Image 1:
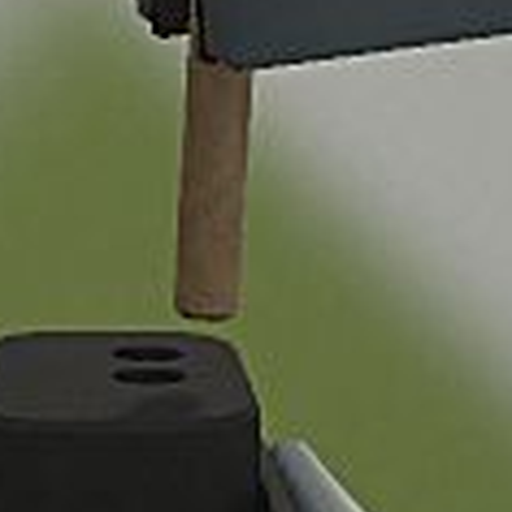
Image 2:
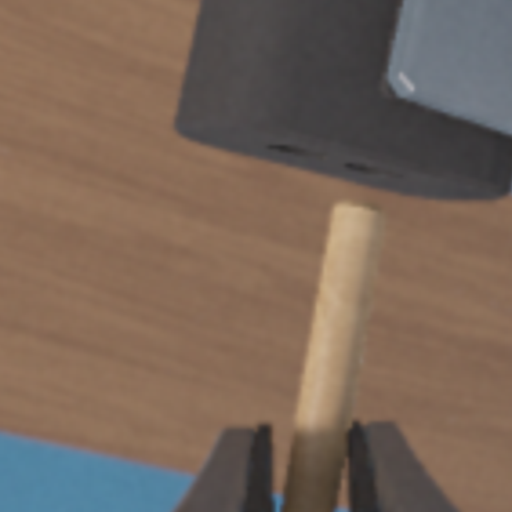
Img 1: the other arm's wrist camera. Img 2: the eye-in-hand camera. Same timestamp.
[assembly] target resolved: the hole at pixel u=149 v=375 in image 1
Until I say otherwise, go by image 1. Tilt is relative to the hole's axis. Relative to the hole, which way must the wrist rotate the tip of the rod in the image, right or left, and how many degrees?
Right, 3.3 degrees
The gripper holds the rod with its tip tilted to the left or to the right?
The tip is tilted to the left.
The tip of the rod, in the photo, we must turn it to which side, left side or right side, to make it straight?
right
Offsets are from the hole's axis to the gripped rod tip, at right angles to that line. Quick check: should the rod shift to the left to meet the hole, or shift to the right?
It should shift to the left.
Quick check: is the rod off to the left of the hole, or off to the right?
It's off to the right.
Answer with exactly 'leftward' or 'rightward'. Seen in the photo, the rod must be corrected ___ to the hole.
leftward
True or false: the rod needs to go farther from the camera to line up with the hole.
False
